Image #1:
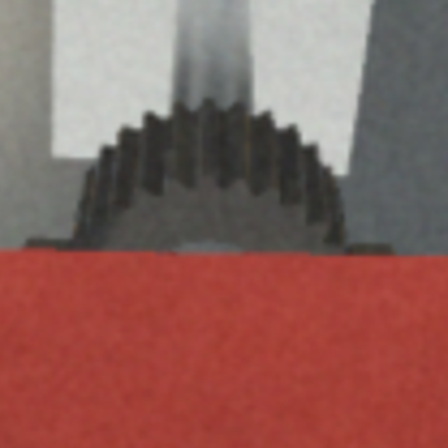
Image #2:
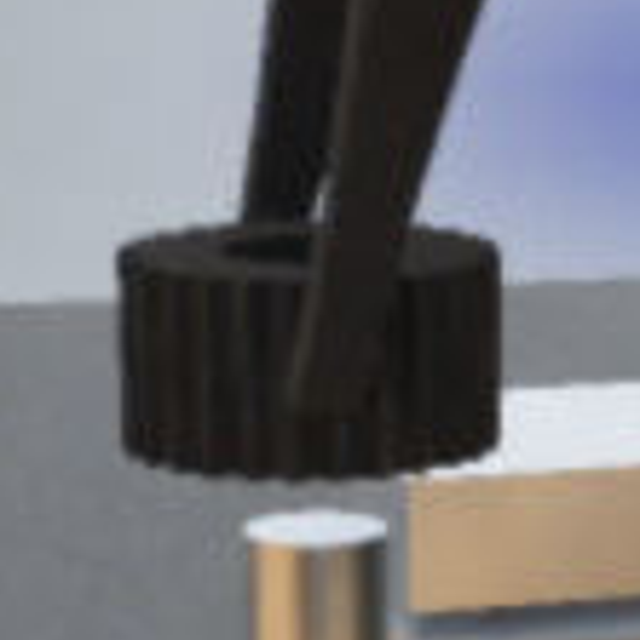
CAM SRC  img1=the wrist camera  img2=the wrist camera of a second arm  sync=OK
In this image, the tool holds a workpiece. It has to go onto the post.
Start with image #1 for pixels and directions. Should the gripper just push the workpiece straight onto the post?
Yes. It's lined up and straight, so slide it straight on.
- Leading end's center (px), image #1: (210,211)
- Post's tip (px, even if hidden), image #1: (210,178)
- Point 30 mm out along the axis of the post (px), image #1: (207,386)
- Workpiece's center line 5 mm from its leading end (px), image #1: (209,242)
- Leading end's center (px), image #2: (313,443)
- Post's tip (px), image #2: (315,528)
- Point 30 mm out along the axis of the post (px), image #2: (305,74)
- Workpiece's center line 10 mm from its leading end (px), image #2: (310,293)
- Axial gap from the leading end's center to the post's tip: 6 mm
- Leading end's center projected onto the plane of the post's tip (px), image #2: (315,528)
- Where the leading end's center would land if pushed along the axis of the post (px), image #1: (210,178)
